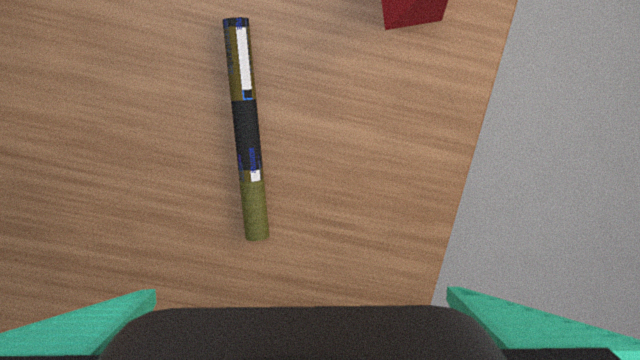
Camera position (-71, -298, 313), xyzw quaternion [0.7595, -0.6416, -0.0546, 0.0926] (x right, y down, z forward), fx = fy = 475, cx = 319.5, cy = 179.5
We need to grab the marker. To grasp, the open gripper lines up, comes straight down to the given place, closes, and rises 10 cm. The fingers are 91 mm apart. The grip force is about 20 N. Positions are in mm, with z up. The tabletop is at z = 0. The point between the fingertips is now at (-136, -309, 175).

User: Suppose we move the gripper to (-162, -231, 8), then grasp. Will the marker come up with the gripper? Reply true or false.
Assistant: false

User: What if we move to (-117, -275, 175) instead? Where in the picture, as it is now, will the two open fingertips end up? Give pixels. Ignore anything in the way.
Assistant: (47, 219) and (352, 218)

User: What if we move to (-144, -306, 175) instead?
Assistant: (144, 315) and (432, 312)

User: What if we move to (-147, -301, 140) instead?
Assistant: (159, 277) and (394, 274)

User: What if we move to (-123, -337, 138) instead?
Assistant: (260, 232) and (494, 231)

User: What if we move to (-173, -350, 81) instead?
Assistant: (280, 289) and (452, 287)

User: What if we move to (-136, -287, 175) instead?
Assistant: (81, 285) and (377, 282)

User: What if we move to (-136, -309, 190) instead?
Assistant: (140, 319) and (461, 315)
